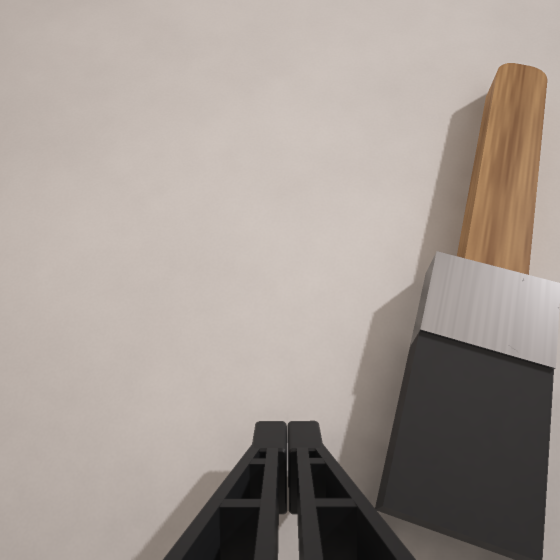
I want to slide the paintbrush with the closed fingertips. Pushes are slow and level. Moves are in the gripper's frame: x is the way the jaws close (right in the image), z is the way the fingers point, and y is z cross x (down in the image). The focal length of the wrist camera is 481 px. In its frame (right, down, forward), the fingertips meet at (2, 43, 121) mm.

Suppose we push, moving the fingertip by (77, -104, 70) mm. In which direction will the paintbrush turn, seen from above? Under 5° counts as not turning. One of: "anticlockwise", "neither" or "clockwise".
neither

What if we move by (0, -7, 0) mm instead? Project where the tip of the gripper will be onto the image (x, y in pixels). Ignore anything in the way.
(287, 424)

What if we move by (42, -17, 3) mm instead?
(452, 378)

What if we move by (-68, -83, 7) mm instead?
(13, 121)
